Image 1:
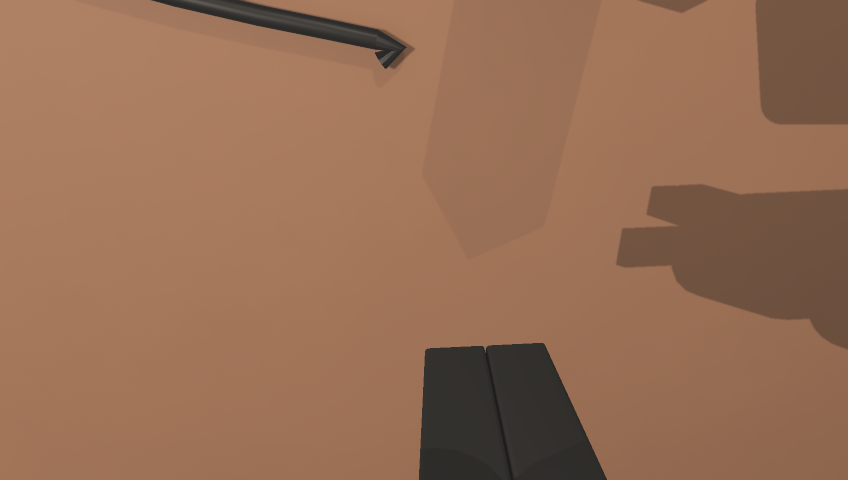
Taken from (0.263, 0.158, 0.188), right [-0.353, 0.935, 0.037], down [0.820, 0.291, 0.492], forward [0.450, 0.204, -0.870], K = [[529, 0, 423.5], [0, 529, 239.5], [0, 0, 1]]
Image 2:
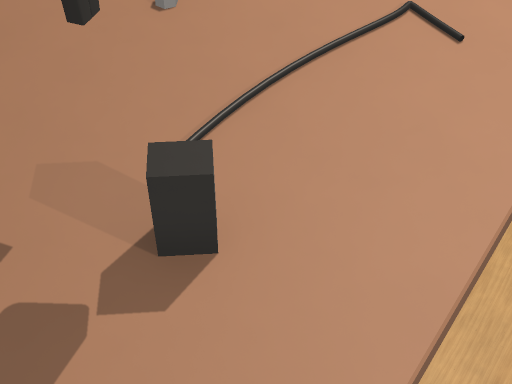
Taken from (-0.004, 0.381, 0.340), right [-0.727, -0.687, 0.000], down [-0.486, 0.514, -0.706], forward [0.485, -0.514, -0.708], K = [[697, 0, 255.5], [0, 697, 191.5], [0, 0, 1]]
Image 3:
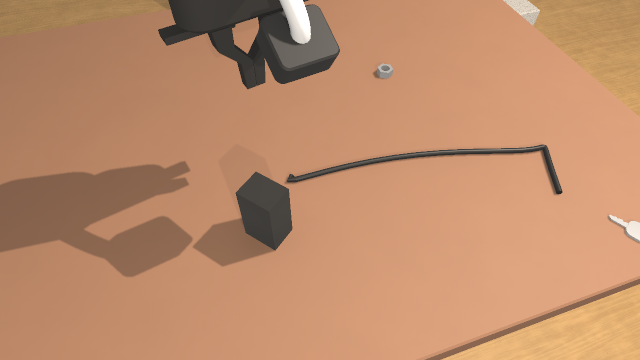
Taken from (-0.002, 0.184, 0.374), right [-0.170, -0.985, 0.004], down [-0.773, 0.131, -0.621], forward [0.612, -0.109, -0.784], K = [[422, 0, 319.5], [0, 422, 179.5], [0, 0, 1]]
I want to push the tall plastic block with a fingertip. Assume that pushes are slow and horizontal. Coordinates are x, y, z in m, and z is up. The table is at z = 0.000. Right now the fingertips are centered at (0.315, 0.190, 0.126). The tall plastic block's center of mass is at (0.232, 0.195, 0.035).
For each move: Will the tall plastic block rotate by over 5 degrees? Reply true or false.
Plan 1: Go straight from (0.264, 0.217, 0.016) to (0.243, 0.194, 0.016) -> true
